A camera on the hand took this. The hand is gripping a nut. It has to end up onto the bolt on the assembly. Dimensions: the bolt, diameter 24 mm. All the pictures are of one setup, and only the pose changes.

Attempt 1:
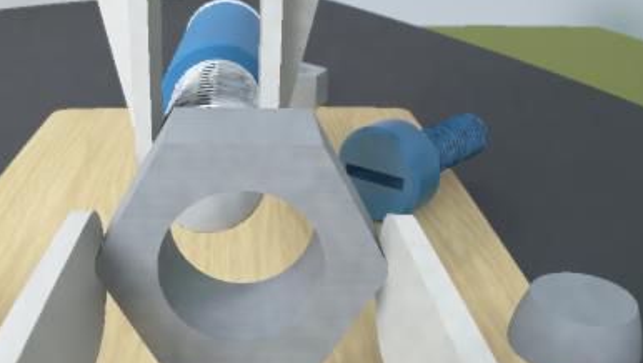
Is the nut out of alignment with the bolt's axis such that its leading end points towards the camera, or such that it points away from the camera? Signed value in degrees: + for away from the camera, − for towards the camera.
0
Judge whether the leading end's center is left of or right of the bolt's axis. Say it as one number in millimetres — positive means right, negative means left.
7
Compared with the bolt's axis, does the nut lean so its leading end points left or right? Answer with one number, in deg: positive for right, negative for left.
0
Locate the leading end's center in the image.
(241, 217)

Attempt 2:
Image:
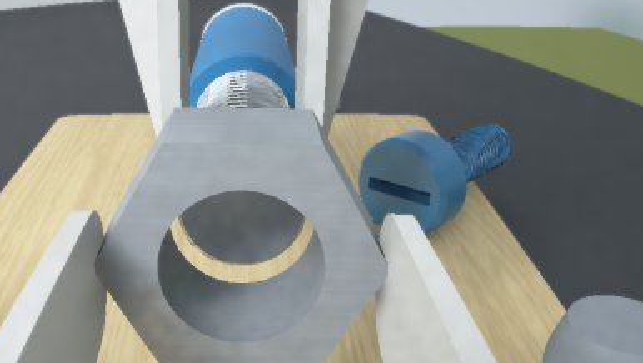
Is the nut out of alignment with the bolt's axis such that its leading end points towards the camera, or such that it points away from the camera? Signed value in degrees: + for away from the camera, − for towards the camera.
0
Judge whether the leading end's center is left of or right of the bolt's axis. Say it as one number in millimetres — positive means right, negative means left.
0
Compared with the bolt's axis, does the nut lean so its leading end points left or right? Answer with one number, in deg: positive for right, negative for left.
0
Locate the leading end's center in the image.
(241, 217)

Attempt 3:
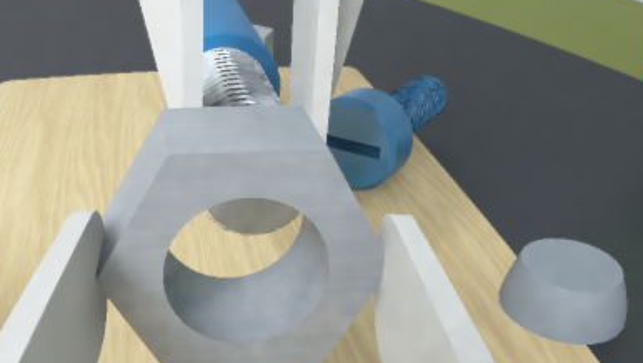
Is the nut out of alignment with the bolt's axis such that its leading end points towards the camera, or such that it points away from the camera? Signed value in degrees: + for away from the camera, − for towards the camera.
0
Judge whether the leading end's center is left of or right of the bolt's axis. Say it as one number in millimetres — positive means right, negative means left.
-6
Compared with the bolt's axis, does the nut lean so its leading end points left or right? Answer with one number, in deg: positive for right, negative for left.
0
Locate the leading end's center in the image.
(231, 214)

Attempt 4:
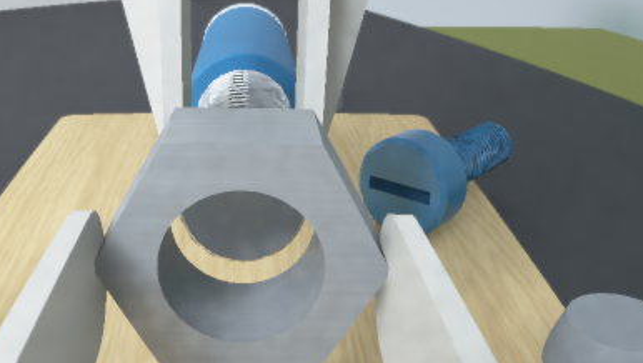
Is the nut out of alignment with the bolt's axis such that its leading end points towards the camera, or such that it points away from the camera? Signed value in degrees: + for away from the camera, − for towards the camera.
0
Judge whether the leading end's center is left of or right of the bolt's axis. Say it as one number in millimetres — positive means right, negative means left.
0
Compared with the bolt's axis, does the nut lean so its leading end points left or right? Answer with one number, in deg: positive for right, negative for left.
0
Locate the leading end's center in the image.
(242, 217)

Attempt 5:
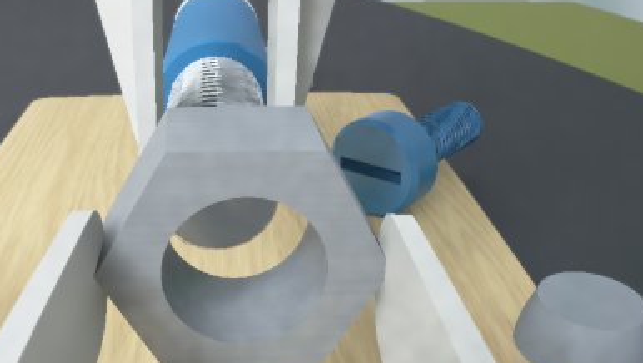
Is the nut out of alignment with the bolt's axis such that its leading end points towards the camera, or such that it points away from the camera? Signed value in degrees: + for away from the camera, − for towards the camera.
-2
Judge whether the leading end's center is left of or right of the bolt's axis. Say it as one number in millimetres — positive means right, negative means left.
3
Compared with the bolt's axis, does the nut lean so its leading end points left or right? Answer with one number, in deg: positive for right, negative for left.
-2
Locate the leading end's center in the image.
(236, 214)

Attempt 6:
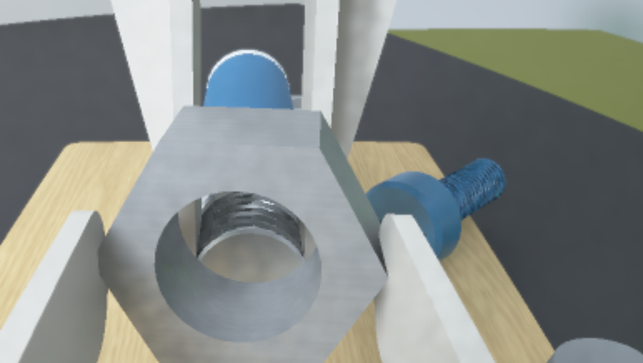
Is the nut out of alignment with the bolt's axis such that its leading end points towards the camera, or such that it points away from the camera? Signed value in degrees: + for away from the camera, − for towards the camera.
0
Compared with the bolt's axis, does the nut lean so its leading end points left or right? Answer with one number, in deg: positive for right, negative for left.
6
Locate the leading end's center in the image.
(250, 217)

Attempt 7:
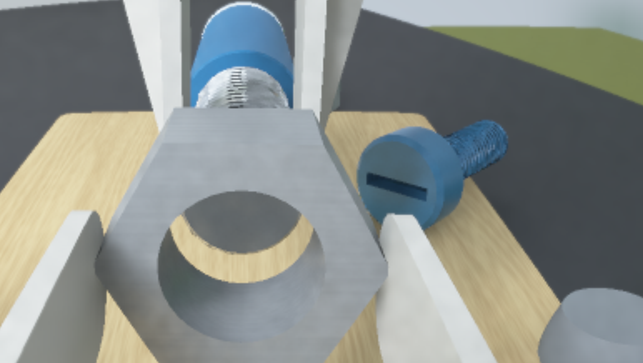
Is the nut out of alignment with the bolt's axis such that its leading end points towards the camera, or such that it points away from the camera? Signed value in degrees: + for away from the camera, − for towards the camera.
0
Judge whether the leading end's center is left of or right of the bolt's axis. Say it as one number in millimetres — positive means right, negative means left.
0
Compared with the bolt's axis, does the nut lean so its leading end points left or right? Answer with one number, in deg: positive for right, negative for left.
0
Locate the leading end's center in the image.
(241, 217)

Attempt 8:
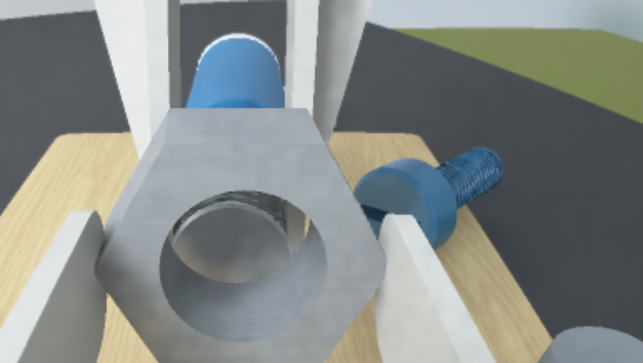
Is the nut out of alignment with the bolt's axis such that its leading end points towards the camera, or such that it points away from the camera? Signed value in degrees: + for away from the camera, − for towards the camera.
0
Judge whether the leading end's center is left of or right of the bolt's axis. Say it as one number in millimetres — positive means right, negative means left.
1
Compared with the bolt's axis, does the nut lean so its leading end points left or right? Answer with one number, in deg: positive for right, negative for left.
-3
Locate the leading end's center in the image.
(237, 218)
